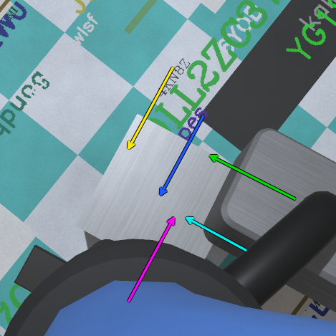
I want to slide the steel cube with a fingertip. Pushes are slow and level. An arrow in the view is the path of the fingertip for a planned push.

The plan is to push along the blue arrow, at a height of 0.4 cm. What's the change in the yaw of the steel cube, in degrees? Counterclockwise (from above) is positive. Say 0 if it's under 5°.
0
